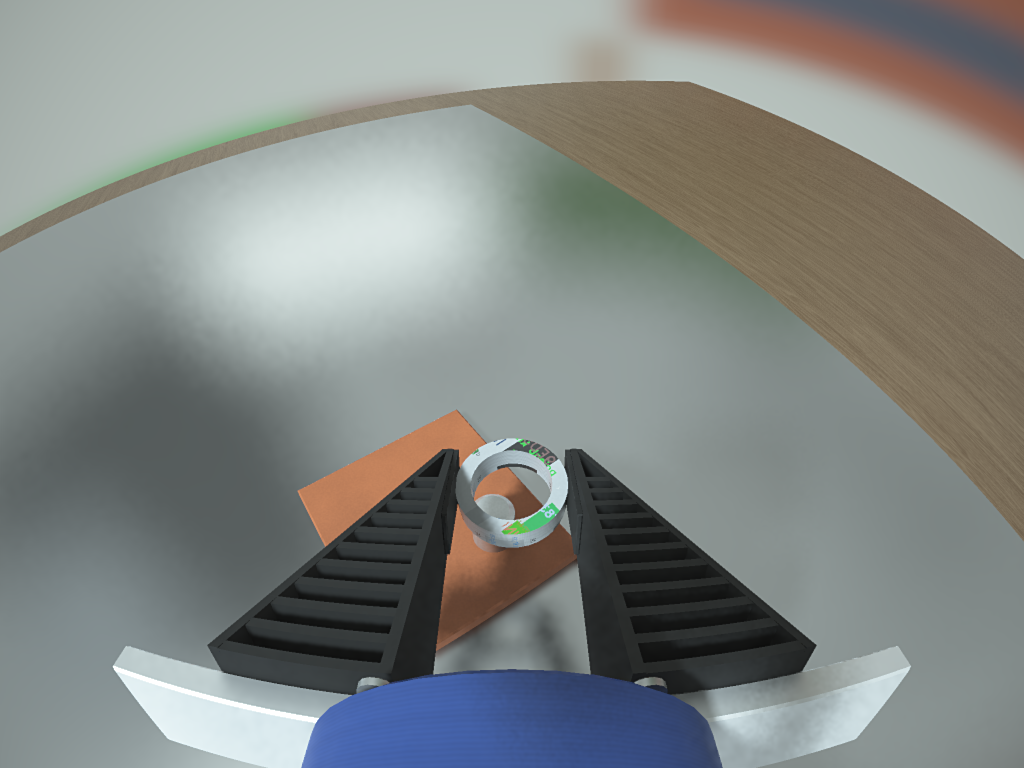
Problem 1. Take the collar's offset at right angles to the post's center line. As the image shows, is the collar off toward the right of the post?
Yes
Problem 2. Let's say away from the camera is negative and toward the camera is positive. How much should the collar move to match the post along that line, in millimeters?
-14.9 mm
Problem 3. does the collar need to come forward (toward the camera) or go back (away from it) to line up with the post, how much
back, 14.9 mm
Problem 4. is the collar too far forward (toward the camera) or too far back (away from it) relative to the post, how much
too far forward, 14.9 mm
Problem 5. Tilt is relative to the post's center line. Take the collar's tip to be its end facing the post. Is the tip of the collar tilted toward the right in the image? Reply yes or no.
yes
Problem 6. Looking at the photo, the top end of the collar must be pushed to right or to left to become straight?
right
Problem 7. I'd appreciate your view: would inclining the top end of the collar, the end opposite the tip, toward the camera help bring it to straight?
No
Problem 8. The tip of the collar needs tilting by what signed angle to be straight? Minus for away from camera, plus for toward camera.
+3°
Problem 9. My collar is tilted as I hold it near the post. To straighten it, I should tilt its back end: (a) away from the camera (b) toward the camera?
a
